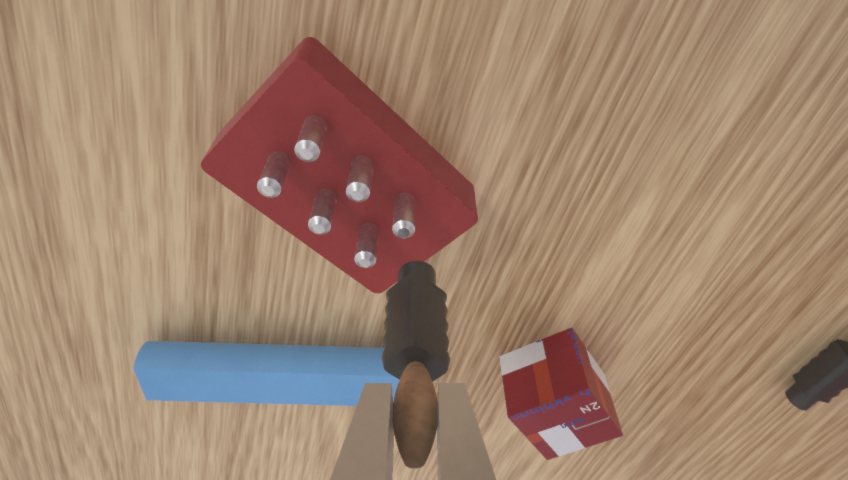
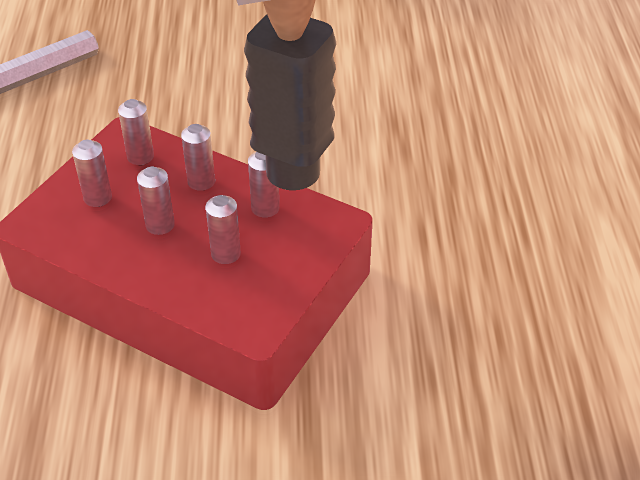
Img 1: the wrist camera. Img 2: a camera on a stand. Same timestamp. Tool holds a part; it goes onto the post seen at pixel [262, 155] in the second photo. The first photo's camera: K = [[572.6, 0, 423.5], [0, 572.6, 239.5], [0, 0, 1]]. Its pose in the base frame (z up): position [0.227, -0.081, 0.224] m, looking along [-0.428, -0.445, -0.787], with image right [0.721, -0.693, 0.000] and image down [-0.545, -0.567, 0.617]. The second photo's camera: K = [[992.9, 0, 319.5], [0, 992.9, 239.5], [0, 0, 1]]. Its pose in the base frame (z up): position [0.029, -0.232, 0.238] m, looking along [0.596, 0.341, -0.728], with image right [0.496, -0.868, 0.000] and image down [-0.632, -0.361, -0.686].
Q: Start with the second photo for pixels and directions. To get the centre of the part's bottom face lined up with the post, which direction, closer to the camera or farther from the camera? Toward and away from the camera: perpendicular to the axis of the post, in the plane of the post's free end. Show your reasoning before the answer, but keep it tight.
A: The second photo: leading end at [293, 172], post at [262, 155]
The first photo: leading end at [416, 274], post at [403, 232]
Let g be the gap along the axis, d the offset away from the second photo's camera, and s the offset to the right in the second photo
s ≈ 6.1 mm
In the second photo it looks -3.8 mm out along the axis: 0.75 g + 0.67 d - 0.01 s = -3.8
In the first photo it looks 11.4 mm out along the axis: 0.61 g - 0.78 d + 0.13 s = 11.4
Solving: g = 4.2 mm, d = -10.3 mm
So: Farther

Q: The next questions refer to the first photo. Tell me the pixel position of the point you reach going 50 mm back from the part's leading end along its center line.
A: [415, 432]

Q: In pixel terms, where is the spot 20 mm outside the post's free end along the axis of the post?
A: [401, 282]

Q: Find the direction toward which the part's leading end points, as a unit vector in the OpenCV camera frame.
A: [0.00, -0.62, 0.79]

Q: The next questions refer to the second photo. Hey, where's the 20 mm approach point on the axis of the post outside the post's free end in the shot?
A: [258, 77]

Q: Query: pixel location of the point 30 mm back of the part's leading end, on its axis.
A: [290, 46]

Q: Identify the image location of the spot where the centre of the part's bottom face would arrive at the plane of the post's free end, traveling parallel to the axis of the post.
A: [293, 188]

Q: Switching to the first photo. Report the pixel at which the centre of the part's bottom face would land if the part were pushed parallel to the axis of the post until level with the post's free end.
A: [417, 264]
